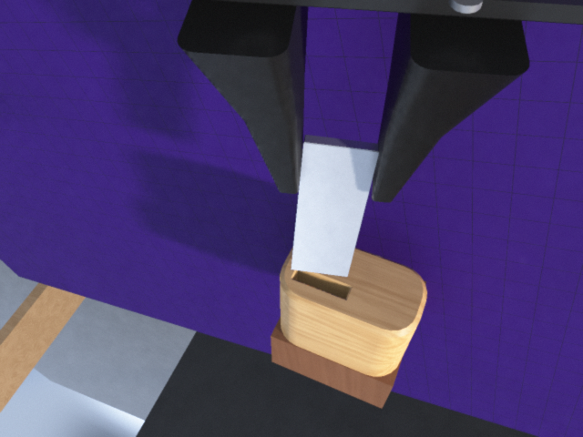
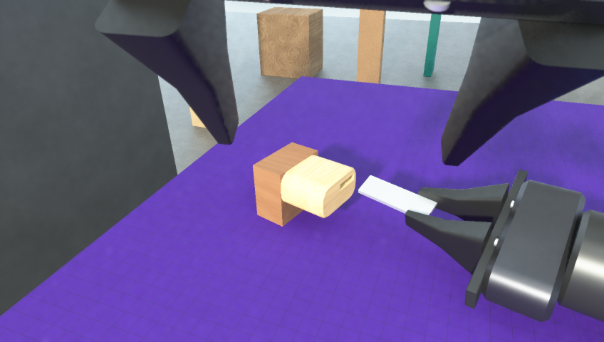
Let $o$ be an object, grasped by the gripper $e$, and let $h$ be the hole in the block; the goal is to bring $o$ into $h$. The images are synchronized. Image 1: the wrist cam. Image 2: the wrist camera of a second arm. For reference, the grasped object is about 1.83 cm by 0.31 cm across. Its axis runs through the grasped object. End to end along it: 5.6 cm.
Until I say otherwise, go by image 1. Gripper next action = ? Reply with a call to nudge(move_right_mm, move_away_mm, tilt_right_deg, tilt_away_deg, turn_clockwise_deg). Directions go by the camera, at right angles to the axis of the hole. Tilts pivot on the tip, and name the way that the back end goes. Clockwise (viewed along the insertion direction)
nudge(1.1, 3.9, -2, -4, 16)

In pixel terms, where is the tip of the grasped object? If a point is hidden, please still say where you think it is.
(319,269)

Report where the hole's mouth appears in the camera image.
(321,282)

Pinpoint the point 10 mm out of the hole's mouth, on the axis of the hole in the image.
(323,268)

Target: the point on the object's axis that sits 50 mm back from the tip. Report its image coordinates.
(338,159)

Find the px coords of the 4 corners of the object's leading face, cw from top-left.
(292,261), (347,269), (347,277), (291,269)

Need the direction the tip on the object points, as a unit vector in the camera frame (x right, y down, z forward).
[-0.05, 0.63, 0.78]

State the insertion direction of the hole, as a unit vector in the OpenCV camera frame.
[-0.01, 0.58, 0.81]

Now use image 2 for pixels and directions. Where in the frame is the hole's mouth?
(347,182)

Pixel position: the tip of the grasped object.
(364,183)

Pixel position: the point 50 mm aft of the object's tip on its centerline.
(423,209)

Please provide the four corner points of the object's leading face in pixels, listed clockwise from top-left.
(370,174), (370,177), (358,192), (357,189)

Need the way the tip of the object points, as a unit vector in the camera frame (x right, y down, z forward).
[-0.79, -0.35, 0.51]

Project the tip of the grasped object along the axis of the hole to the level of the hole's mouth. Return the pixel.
(347,177)

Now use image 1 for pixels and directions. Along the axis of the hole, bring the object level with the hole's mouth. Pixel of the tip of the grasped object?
(317,292)

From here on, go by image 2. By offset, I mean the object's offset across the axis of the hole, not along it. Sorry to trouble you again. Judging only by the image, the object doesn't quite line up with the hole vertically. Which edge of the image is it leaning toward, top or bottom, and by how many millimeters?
Top, 3 mm

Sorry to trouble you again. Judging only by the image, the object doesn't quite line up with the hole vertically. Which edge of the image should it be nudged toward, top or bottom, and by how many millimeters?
Bottom, 3 mm
